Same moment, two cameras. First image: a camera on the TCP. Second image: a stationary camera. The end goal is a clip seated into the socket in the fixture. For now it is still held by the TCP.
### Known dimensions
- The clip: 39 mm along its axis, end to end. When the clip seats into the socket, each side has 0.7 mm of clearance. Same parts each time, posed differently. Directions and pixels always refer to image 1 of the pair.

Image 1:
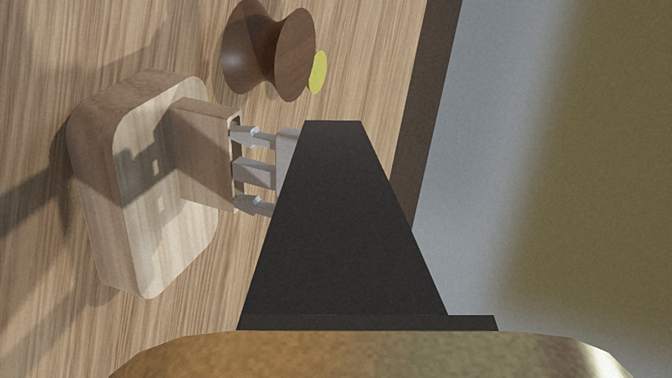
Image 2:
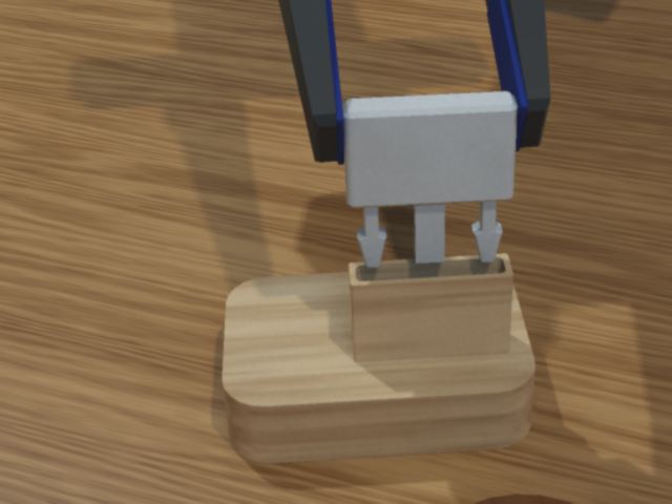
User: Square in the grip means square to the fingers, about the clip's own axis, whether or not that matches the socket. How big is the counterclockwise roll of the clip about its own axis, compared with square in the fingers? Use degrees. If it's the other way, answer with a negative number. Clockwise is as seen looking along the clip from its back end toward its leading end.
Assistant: -2.9
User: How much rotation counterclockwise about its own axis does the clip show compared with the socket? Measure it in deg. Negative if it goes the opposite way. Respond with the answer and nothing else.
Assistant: -1.5
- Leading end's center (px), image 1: (235, 167)
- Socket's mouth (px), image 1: (237, 163)
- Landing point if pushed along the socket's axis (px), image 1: (233, 166)
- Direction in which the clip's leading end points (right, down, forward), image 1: [-0.92, -0.24, 0.32]
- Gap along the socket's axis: 0.0009 m

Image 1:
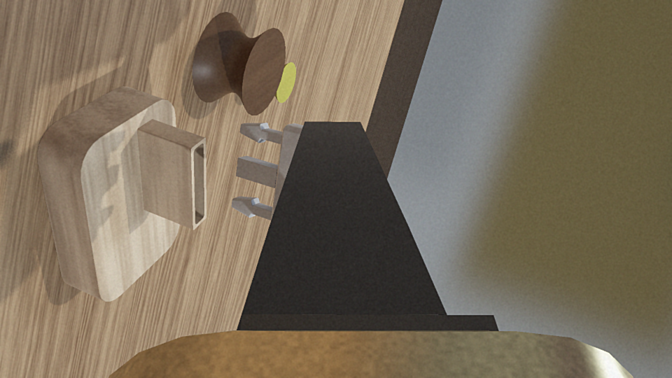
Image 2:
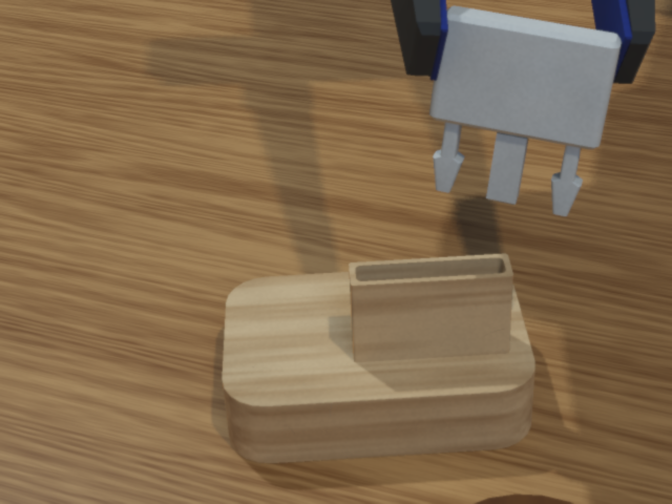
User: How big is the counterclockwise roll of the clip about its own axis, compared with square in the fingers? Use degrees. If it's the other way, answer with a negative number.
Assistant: -18.8
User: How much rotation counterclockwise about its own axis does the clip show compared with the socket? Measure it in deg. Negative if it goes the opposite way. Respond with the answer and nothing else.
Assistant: -18.6
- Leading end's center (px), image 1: (240, 165)
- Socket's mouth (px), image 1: (199, 185)
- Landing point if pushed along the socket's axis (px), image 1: (197, 149)
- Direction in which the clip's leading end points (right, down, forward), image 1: [-0.87, -0.26, 0.41]
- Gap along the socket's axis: 0.0169 m

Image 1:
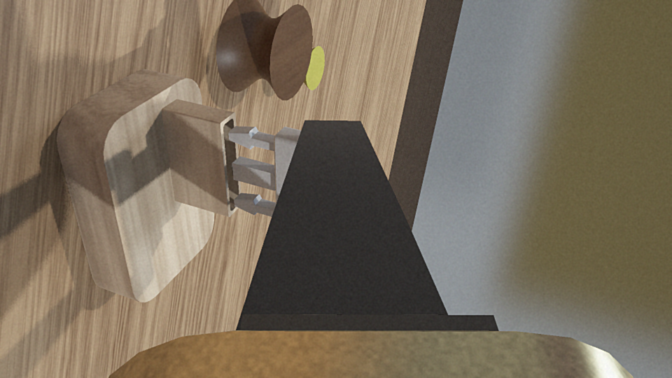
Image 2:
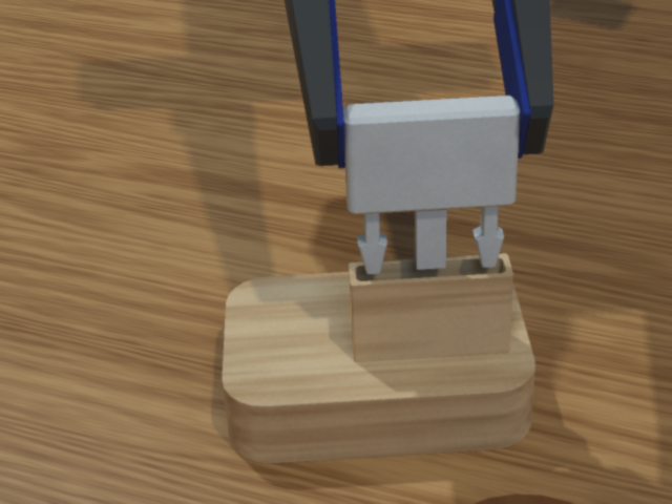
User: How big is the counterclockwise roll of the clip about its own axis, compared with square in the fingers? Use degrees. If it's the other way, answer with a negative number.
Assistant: 0.0
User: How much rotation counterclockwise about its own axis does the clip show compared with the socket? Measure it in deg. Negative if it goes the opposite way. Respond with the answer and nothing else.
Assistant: 0.0
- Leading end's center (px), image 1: (235, 167)
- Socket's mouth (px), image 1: (231, 166)
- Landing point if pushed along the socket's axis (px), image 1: (231, 166)
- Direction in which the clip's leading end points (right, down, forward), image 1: [-0.92, -0.24, 0.32]
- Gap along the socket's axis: 0.0014 m

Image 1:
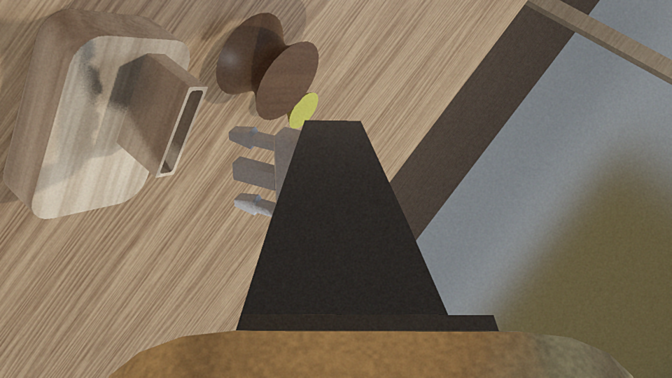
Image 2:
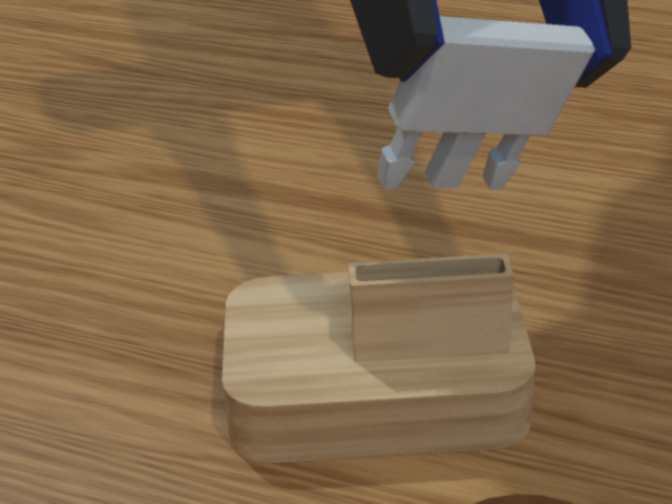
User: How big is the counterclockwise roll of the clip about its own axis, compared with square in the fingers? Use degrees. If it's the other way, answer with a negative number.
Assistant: 0.0
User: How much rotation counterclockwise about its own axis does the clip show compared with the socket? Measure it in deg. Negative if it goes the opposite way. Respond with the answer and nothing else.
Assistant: 17.7
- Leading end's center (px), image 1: (235, 167)
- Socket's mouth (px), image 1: (181, 133)
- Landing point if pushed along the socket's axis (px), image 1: (187, 128)
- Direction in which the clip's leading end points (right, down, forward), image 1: [-0.92, -0.24, 0.32]
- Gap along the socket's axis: 0.0240 m

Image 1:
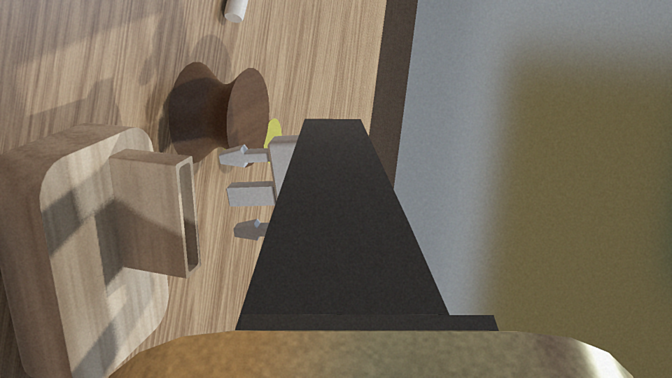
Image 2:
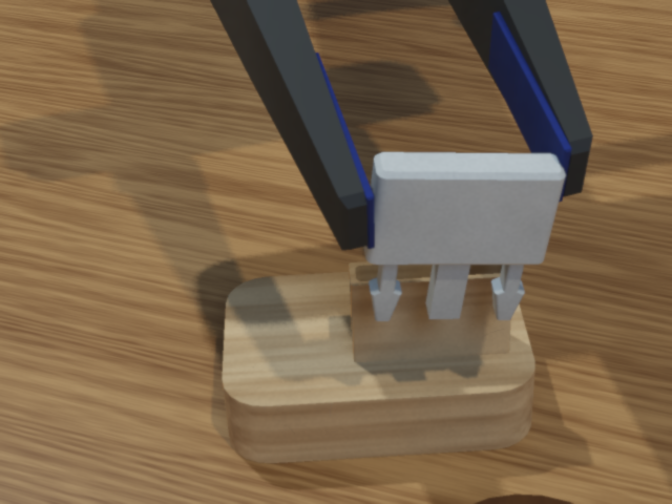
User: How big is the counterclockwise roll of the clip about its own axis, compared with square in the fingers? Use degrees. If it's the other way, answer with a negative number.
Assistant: -10.0
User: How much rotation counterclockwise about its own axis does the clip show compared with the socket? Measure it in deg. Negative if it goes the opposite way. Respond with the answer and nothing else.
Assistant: 2.7
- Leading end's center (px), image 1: (229, 194)
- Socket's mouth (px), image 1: (189, 218)
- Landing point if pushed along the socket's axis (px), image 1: (221, 193)
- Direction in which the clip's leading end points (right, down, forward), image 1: [-0.98, 0.03, 0.21]
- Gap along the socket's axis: 0.0030 m
